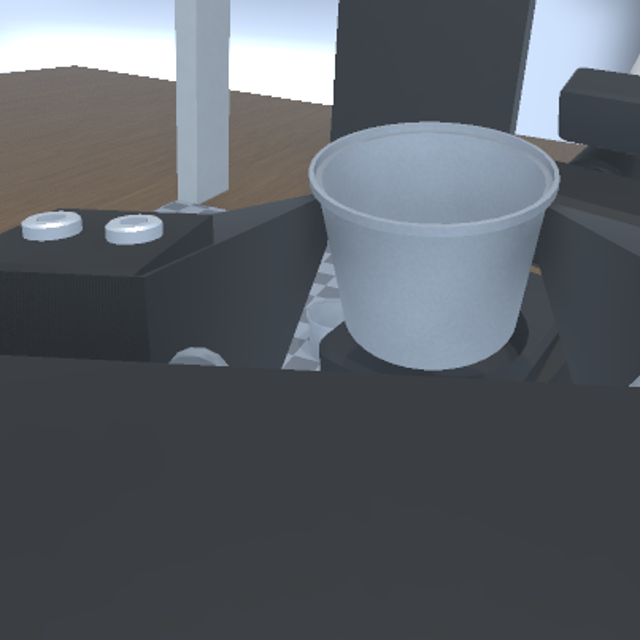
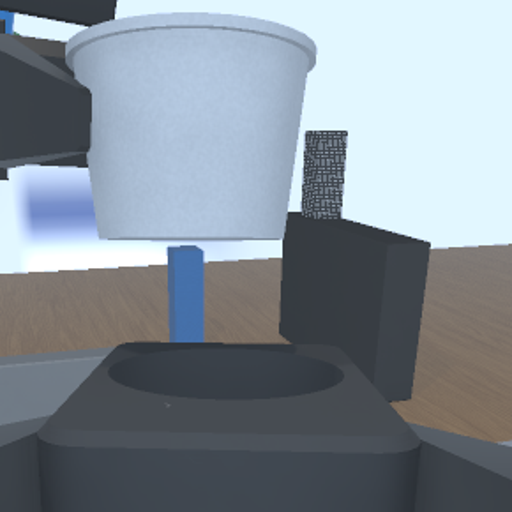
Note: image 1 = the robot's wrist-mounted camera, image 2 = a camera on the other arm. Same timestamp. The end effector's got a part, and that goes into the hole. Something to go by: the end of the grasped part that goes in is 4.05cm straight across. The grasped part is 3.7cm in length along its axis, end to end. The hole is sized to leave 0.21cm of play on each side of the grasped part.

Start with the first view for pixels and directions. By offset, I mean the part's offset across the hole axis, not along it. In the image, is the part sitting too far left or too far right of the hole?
Left
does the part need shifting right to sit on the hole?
yes
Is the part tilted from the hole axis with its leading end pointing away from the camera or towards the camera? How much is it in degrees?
Away, 2°
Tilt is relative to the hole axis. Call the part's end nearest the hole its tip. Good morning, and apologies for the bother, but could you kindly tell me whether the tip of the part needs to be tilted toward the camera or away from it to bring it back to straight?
Toward
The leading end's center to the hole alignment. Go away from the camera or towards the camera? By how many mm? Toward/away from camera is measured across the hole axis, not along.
Away, 27 mm
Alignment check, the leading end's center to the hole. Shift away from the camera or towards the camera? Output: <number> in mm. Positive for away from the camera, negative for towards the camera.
27
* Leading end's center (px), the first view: [430, 308]
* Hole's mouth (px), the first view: [451, 322]
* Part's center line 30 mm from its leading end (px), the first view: [432, 195]
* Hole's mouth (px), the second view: [225, 369]
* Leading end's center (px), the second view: [191, 239]
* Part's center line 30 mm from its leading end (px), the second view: [191, 92]
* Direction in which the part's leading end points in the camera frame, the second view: [0.00, 0.98, 0.22]
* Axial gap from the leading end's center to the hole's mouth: 24 mm
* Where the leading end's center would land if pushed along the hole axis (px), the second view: [190, 345]
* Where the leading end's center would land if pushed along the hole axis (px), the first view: [426, 386]
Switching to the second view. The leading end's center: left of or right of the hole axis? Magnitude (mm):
Left, 7 mm
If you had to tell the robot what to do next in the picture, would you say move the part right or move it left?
I'd say move it right.
